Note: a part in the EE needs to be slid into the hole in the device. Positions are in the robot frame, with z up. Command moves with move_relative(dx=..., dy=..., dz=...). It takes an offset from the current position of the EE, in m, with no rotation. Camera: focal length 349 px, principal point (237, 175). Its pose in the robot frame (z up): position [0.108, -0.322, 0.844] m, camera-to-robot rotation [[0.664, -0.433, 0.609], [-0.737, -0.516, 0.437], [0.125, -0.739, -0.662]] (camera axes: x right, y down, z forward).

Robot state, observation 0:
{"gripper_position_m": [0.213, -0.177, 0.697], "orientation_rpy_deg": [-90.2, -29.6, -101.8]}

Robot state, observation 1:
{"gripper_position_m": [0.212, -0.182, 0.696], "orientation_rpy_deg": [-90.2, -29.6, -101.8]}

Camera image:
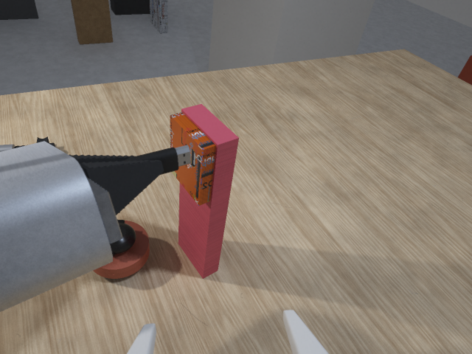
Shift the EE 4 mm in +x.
move_relative(dx=0.004, dy=0.000, dz=0.000)
